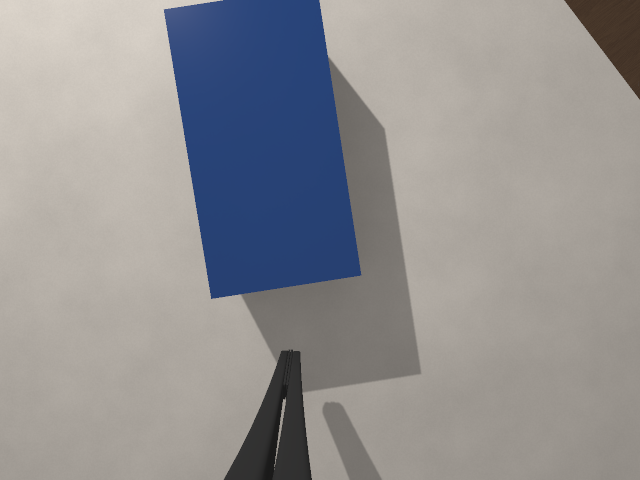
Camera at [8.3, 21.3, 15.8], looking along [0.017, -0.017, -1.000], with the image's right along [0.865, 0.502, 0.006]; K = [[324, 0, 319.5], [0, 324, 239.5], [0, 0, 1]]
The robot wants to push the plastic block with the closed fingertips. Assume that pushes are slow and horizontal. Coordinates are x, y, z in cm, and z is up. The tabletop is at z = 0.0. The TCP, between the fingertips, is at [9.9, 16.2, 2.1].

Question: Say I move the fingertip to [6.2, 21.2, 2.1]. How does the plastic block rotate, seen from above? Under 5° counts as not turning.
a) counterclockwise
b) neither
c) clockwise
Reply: b

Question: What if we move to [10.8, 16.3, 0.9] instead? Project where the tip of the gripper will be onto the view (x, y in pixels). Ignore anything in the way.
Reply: [311, 354]

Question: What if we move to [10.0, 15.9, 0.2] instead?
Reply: [292, 346]
